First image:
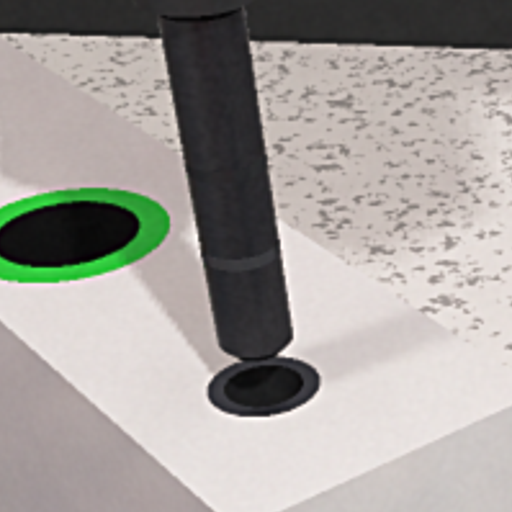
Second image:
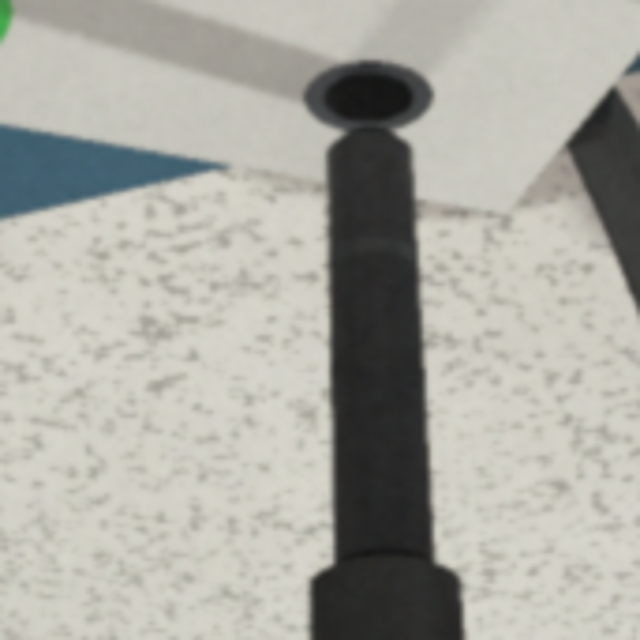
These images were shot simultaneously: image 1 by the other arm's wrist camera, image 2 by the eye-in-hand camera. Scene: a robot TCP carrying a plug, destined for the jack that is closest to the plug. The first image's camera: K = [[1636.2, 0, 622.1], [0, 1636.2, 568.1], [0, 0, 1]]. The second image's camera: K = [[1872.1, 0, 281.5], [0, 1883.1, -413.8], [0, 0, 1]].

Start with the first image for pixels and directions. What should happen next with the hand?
It's lined up and straight, so guide it straight in.
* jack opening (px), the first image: x=263, y=386
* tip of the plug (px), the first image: x=257, y=347
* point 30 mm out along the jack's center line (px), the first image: x=206, y=44
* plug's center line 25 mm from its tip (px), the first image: x=209, y=60
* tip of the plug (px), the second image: x=369, y=142
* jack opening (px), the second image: x=368, y=97
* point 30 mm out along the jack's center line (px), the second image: x=384, y=520
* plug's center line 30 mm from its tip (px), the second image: x=385, y=585
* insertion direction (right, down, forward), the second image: [0.00, -0.68, 0.73]
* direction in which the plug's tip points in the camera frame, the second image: [0.00, -0.68, 0.73]
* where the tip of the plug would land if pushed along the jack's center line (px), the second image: x=367, y=97
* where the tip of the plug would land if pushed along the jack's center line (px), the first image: x=263, y=385
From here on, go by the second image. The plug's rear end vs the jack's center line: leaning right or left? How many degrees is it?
0°
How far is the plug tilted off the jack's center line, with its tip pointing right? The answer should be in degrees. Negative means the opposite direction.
0
